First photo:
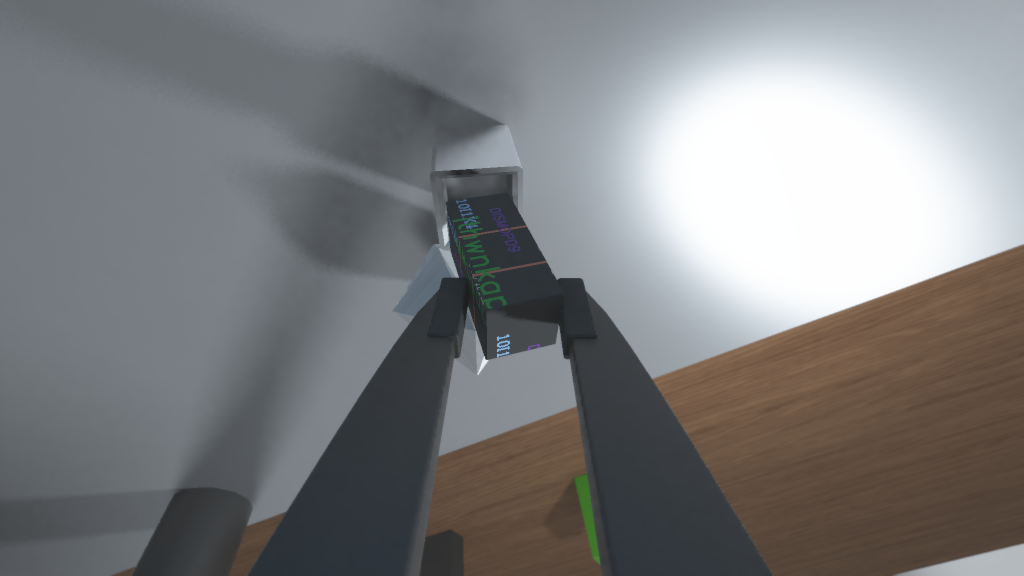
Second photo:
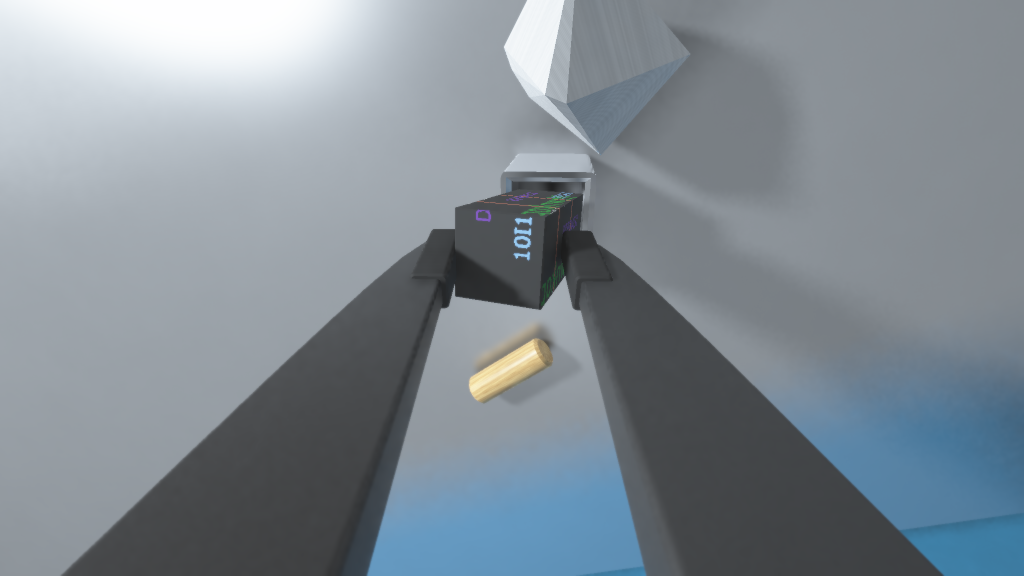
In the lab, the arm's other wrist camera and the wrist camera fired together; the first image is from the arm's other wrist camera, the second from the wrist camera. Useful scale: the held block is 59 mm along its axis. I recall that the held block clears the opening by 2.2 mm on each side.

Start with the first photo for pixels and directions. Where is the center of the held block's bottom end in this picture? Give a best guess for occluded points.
x=478, y=222

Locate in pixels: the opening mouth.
x=479, y=210

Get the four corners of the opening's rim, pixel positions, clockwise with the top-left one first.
x=440, y=180, x=512, y=176, x=513, y=237, x=448, y=242

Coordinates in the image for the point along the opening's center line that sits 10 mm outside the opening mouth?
x=480, y=222

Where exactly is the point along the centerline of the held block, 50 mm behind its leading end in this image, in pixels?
x=514, y=308

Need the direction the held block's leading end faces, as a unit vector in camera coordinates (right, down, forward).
[-0.29, -0.67, 0.68]

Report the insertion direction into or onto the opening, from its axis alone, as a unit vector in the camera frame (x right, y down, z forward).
[-0.10, -0.61, 0.79]

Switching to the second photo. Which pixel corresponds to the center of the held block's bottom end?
x=548, y=223

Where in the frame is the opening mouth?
x=546, y=218

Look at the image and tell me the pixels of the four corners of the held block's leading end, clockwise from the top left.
x=520, y=190, x=582, y=194, x=576, y=257, x=517, y=250

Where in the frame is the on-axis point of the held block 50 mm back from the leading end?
x=508, y=251

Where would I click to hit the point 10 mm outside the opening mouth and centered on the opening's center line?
x=545, y=225

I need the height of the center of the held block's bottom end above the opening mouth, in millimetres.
9.0 mm

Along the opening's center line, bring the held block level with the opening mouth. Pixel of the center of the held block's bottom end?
x=549, y=217

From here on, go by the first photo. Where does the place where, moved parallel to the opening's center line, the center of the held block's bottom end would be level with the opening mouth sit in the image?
x=477, y=211

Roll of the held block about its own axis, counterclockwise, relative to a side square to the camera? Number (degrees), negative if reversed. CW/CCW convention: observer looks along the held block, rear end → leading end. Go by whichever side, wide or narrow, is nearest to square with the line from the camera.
-17.4

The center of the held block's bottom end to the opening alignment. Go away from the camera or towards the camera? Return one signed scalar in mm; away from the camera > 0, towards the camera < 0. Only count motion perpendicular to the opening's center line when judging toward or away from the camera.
-0.5

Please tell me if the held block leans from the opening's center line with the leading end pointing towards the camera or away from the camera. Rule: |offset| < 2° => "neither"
towards

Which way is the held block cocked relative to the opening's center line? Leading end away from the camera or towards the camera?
towards

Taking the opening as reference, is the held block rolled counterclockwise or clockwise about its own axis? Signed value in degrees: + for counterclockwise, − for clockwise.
-1.4

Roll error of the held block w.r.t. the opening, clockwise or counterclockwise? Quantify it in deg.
clockwise, 1.4°

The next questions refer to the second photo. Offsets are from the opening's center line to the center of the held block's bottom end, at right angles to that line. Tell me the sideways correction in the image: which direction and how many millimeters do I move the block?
Left, 1.0 mm

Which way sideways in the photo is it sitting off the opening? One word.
right

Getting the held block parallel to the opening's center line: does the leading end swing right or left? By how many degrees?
left, 11.8°
